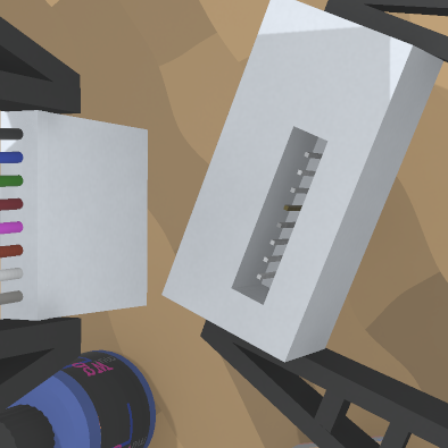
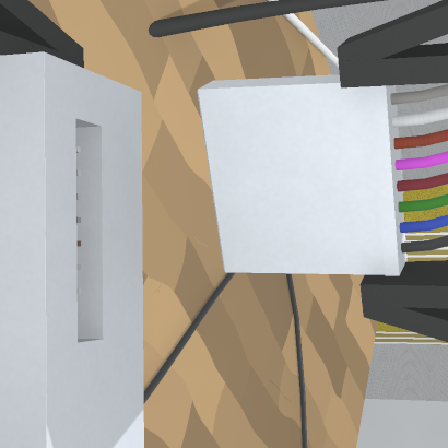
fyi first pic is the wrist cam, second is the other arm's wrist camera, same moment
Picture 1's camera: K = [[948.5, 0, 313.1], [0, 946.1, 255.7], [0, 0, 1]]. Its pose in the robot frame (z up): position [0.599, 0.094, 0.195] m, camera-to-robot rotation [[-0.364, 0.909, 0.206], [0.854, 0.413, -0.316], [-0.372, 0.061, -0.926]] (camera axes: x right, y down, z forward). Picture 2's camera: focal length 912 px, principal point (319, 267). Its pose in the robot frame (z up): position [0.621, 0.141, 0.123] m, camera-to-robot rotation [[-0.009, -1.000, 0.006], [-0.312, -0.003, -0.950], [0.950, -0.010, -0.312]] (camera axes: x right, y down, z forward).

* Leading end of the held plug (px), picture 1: (133, 217)
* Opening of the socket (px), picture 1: (278, 216)
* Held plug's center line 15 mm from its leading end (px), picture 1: (72, 216)
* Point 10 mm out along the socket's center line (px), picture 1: (248, 217)
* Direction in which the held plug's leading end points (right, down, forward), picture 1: [0.39, -0.03, 0.92]
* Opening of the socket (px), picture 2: (89, 231)
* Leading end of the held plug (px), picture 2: (217, 178)
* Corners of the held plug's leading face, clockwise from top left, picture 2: (195, 89), (210, 80), (236, 258), (223, 272)
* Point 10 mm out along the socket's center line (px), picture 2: (161, 229)
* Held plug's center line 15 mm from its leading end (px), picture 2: (317, 177)
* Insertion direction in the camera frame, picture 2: [-0.96, 0.01, 0.27]
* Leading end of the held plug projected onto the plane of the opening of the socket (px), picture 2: (154, 181)
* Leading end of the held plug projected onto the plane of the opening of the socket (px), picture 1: (168, 217)
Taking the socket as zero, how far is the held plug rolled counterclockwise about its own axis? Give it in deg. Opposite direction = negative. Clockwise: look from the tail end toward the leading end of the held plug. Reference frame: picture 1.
23
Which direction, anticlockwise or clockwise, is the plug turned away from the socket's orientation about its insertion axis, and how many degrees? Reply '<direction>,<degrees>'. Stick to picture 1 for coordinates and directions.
anticlockwise,23
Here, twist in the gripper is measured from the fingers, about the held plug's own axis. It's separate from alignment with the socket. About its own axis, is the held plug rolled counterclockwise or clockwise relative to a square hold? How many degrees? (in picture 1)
0°
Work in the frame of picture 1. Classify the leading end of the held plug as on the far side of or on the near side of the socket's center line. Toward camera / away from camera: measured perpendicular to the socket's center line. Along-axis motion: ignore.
Far side
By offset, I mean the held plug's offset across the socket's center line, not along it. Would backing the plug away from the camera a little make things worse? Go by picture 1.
Yes
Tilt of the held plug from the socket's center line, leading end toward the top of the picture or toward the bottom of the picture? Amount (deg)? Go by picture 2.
1° up
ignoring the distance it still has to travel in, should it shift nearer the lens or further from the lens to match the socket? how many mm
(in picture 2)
nearer the lens, 19.0 mm
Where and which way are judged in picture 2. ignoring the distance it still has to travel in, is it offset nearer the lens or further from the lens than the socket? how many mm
further from the lens, 19.0 mm
